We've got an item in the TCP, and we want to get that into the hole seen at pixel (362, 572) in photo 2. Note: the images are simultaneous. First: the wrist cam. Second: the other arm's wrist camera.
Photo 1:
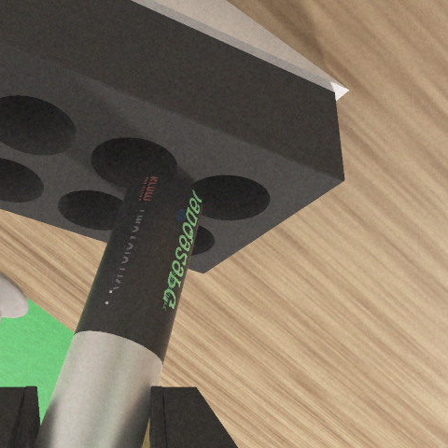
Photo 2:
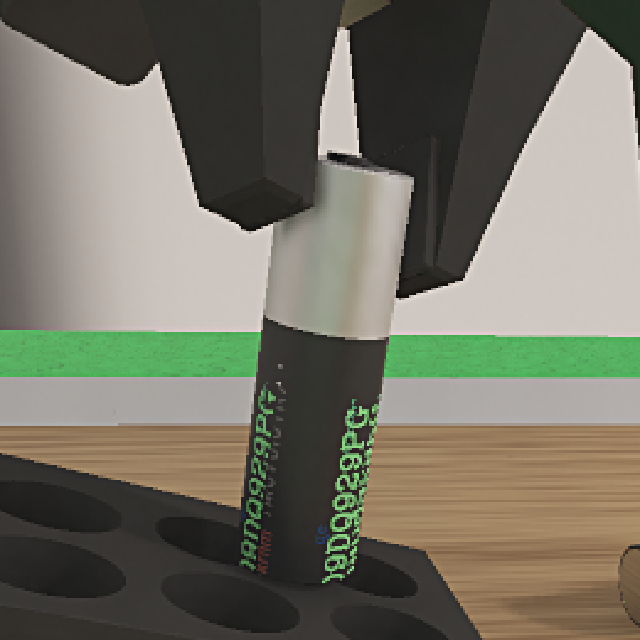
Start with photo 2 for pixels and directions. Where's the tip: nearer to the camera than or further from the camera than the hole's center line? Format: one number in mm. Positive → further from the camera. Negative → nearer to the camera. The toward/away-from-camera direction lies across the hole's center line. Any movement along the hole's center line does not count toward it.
-11

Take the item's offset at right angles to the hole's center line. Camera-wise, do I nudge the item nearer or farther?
farther

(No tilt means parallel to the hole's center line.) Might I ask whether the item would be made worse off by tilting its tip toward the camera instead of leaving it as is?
No

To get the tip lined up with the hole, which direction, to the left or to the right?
right

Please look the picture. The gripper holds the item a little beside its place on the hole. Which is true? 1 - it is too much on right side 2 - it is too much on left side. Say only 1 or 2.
2

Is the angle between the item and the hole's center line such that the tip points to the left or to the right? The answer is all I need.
right

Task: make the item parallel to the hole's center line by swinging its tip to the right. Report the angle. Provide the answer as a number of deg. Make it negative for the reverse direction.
-9
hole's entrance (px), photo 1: (227, 199)
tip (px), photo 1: (164, 199)
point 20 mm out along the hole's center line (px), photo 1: (225, 267)
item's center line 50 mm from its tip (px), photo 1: (108, 380)
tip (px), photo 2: (295, 562)
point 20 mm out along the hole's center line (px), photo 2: (394, 476)
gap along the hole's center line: 2 mm
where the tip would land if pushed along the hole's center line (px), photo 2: (292, 570)
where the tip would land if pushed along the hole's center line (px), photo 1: (165, 194)

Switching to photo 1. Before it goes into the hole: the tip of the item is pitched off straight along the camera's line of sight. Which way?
Away from the lens

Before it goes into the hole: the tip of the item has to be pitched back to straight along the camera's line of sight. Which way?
Toward the lens
